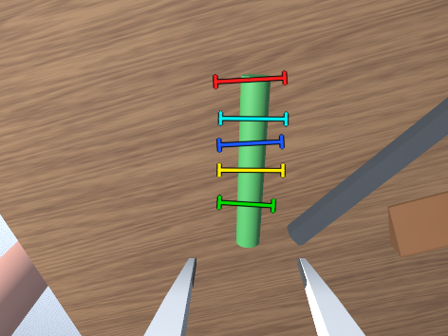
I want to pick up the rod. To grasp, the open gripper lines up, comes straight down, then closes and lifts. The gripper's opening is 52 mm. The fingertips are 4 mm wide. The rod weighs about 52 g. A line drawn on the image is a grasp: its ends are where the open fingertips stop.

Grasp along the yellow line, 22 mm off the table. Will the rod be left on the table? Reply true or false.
true
